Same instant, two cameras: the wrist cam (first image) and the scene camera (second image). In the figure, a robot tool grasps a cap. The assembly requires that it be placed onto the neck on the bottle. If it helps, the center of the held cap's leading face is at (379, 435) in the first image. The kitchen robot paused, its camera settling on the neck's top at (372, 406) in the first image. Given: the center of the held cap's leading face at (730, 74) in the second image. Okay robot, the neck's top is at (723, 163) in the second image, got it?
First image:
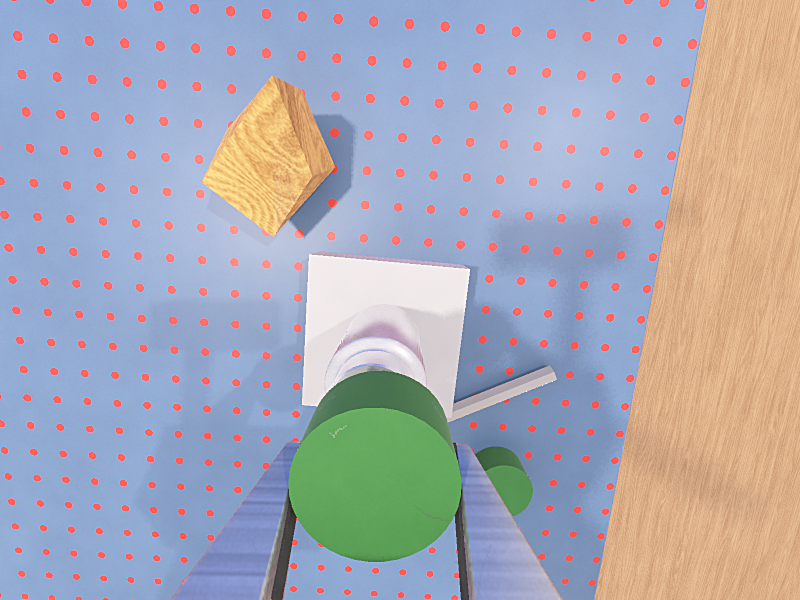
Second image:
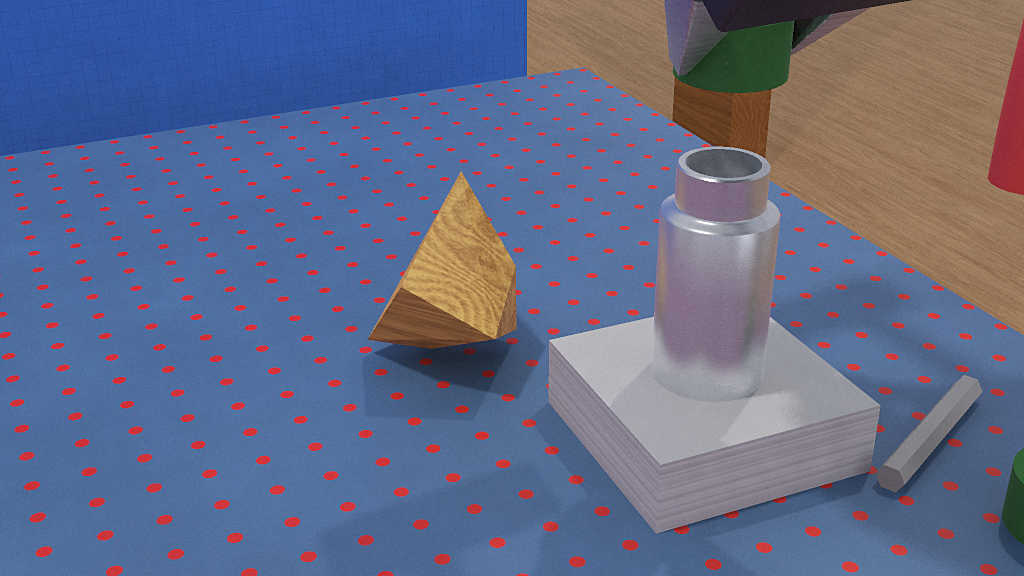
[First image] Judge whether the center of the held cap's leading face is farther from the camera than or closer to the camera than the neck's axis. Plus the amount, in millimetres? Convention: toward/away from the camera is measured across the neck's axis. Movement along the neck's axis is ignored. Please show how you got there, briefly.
The first image: leading end at (379, 435), neck at (372, 406)
The second image: leading end at (730, 74), neck at (723, 163)
Let g be the gap along the axis, d the offset away from the first image's camera, and s the offset to the right in the first image
s ≈ 3.3 mm
In the first image it looks 6.9 mm out along the axis: 0.45 g + 0.89 d - 0.03 s = 6.9
In the second image it looks 27.6 mm out along the axis: 0.93 g - 0.32 d + 0.19 s = 27.6
Solving: g = 27.0 mm, d = -5.8 mm
Final answer: Closer, 5.8 mm
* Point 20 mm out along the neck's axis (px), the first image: (367, 439)
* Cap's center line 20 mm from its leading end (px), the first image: (375, 487)
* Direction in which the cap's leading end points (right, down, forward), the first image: [0.00, -0.18, 0.98]
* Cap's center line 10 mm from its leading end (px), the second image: (732, 43)
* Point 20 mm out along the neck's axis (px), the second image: (728, 103)
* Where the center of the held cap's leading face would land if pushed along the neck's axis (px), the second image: (723, 155)
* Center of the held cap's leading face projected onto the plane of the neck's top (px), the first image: (384, 391)
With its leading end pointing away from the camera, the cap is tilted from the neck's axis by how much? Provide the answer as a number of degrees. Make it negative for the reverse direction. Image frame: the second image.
0
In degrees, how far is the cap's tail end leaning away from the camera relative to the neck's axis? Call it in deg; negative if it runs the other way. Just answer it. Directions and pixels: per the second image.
0
